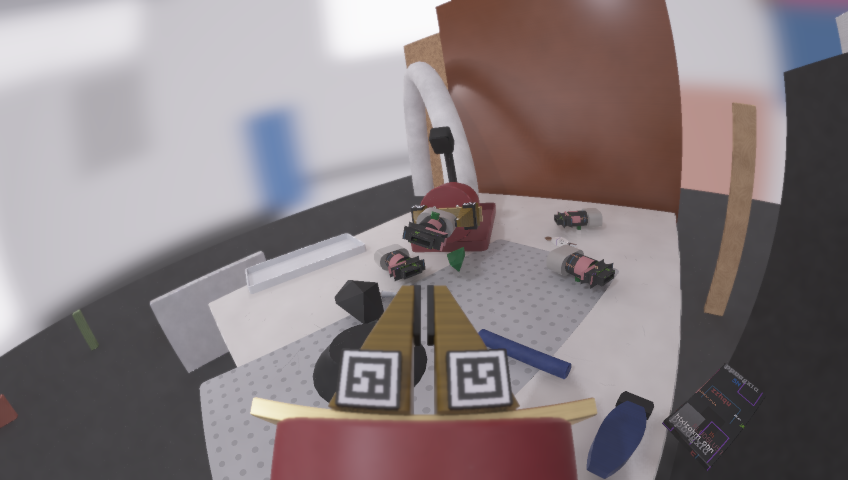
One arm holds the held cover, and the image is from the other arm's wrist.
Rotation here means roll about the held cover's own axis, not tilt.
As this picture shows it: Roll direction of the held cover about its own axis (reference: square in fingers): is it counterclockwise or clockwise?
Clockwise
